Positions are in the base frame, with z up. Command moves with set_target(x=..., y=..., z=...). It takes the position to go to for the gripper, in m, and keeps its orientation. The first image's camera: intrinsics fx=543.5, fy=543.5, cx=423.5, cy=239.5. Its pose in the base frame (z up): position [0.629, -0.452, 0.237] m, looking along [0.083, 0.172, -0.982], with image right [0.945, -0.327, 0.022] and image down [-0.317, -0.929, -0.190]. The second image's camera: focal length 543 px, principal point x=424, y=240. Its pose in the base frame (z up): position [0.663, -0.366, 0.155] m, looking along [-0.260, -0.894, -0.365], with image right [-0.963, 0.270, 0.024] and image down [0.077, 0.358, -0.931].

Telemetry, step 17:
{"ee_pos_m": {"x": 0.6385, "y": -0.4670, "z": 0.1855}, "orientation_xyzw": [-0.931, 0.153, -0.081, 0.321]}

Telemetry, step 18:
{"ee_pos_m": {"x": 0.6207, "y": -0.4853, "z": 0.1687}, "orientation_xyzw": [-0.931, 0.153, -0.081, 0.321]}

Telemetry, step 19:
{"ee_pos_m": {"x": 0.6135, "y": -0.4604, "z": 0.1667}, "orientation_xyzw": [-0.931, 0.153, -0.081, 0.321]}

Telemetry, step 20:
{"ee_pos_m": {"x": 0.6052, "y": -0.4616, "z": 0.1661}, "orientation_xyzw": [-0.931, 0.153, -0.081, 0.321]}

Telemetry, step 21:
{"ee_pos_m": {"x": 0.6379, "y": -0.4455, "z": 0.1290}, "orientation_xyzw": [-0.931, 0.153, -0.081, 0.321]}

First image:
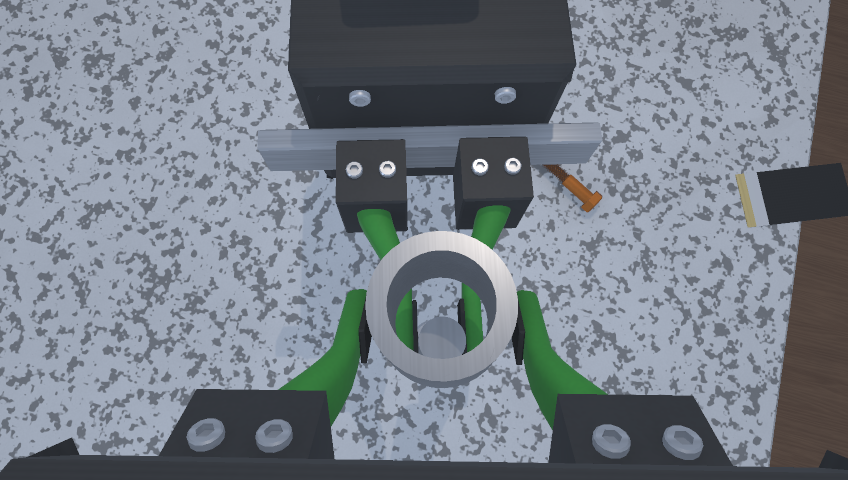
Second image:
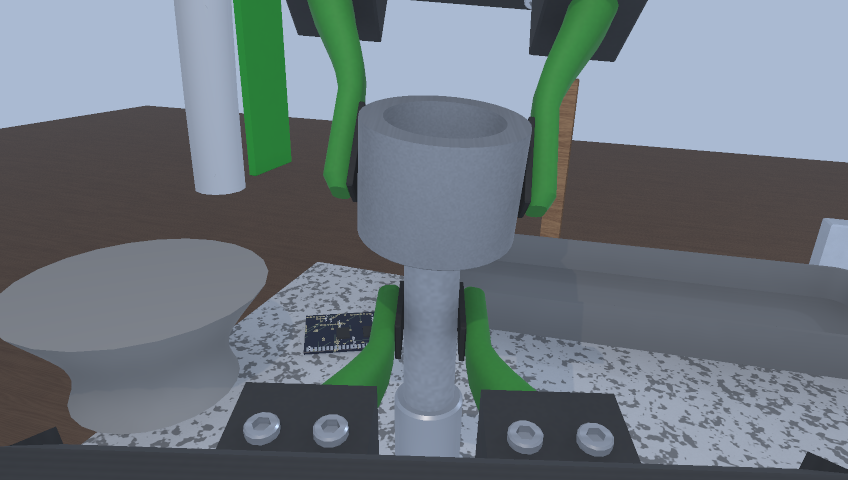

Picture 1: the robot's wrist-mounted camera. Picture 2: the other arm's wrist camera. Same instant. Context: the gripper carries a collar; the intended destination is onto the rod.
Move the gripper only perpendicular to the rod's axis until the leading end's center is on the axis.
set_target(x=0.6372, y=-0.4490, z=0.1291)
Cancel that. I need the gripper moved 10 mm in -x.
set_target(x=0.6279, y=-0.4455, z=0.1290)
